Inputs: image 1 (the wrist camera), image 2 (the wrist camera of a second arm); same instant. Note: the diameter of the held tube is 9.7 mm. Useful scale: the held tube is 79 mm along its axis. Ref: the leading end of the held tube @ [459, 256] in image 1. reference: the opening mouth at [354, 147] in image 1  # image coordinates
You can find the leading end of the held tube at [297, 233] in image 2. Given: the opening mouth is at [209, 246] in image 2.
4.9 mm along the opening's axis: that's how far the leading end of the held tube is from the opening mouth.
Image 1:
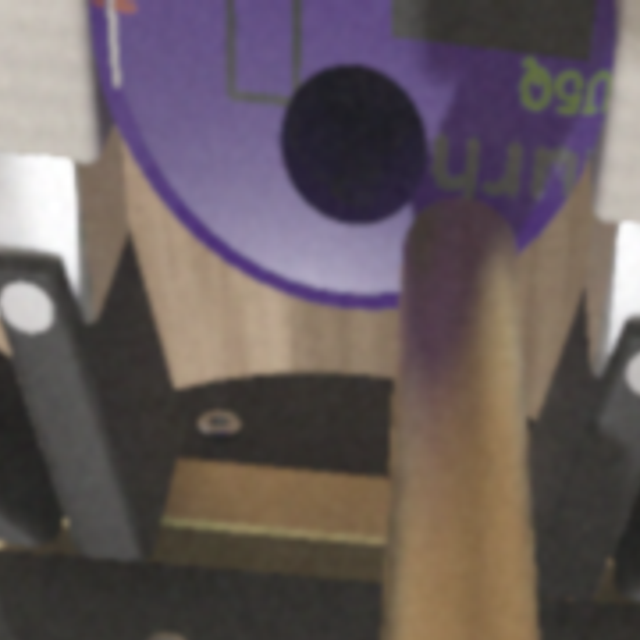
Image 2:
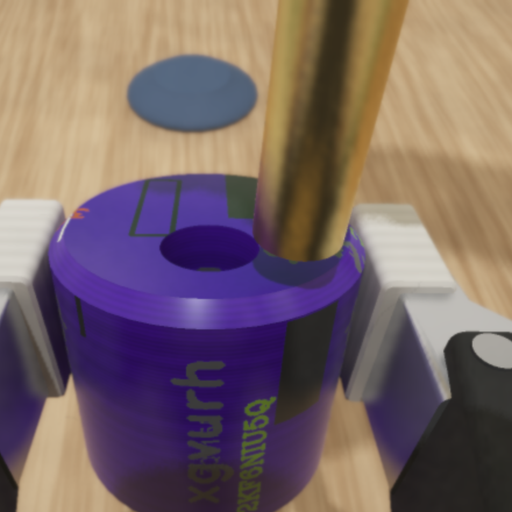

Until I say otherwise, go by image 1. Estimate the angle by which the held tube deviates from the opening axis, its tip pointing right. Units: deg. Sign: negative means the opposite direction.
0
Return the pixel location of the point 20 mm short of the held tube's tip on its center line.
[459, 382]
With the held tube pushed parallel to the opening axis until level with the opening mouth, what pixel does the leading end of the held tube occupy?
[460, 238]
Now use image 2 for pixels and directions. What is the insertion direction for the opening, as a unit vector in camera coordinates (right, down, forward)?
[-0.01, 0.82, 0.57]
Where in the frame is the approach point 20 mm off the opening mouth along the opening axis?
[212, 68]
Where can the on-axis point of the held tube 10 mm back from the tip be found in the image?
[314, 144]
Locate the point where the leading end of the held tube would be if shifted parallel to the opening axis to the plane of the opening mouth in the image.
[292, 273]
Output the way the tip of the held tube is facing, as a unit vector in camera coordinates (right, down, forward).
[-0.03, 0.73, 0.68]
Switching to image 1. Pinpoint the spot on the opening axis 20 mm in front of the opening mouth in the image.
[337, 218]
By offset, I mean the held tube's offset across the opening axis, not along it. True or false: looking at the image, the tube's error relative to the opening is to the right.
True
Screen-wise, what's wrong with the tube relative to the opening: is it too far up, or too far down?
It's too far down on the screen.
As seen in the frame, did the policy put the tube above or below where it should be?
Below
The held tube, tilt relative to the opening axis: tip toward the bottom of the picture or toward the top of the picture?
up
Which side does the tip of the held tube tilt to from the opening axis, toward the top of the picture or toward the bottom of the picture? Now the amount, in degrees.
9 degrees up
